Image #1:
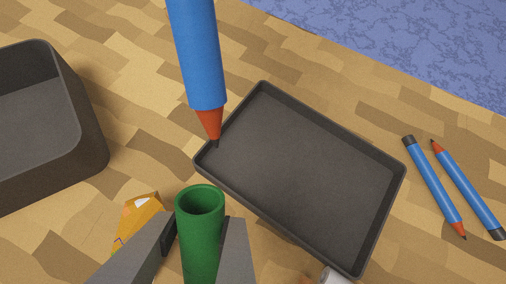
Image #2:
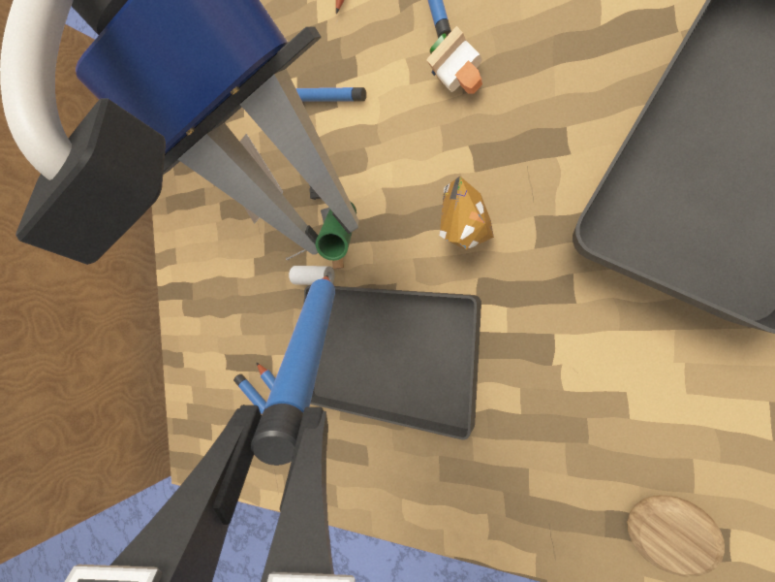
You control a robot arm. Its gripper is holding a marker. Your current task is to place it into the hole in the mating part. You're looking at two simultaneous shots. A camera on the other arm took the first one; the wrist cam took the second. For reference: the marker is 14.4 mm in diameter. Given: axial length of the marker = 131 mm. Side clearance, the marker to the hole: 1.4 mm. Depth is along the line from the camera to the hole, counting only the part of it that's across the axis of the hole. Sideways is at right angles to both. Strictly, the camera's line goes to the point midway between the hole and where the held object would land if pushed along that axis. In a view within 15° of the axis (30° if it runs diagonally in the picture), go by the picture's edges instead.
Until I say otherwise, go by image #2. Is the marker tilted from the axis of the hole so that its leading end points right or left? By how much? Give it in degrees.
0 degrees
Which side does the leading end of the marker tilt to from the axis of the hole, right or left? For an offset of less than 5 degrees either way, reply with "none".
none
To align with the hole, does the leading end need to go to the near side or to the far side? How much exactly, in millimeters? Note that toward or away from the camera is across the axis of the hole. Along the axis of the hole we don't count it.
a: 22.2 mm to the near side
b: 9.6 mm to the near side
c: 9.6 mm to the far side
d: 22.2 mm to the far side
b
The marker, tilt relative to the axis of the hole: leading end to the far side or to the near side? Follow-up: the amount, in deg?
Far side, 9 degrees
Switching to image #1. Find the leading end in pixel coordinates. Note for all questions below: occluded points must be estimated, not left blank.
(216,147)
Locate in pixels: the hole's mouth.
(200,199)
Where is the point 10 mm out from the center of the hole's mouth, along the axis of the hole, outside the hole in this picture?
(198,180)
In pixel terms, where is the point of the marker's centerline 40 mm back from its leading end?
(198,47)
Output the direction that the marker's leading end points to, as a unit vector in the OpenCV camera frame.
[0.08, 0.85, 0.53]
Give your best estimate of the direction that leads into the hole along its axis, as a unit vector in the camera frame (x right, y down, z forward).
[-0.05, 0.89, 0.46]
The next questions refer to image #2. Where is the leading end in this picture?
(327,276)
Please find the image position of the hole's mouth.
(331,246)
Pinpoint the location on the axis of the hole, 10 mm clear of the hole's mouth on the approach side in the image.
(329,253)
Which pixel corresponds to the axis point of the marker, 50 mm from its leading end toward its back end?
(315,316)
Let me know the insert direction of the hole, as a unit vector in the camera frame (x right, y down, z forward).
[0.02, -0.55, 0.83]
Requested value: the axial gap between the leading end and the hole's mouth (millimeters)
21.5 mm
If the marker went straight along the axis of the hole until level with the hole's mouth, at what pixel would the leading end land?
(332,259)
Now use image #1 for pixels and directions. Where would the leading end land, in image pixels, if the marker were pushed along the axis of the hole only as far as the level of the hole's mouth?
(217,188)
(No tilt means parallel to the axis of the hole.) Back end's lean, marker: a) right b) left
b
